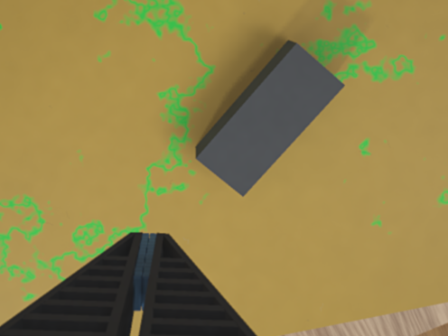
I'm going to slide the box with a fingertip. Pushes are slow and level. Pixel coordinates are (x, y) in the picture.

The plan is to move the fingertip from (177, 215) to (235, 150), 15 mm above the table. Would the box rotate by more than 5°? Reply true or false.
false
